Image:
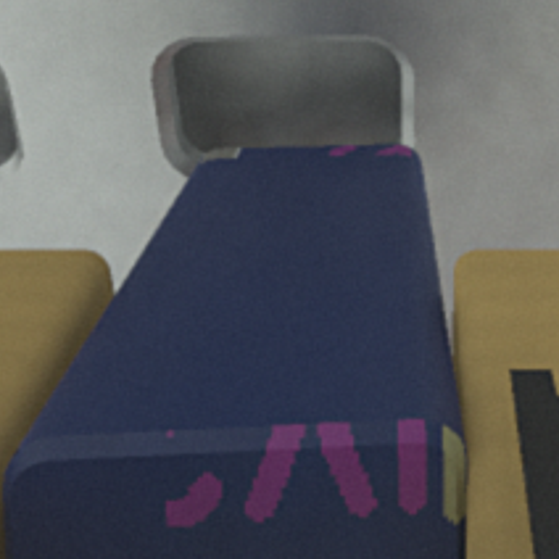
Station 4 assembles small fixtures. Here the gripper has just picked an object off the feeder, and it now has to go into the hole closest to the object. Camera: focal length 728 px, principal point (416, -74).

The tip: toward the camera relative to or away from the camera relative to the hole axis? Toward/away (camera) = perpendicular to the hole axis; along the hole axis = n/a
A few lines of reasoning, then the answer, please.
Tip at (311, 206), hole at (285, 112)
Gap along the axis ≈ 8.7 mm
Pushed straight in, it lands at (323, 146)
Its miss has a component of 25.1 px away from the camera
Scale that way ≈ 8.35 px/mm
Offset = 25.1 / 8.35 = 3.0 mm
So: away

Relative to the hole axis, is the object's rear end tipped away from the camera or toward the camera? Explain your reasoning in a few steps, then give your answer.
If it were straight, the object would be seen about 41° from end-on
It's seen about 25° from end-on
Its rear end leans 41 - 25 = 16° toward the camera, so its tip points away from the camera
So: toward
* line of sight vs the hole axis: 35°
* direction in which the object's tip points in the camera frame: [-0.05, -0.07, 1.00]
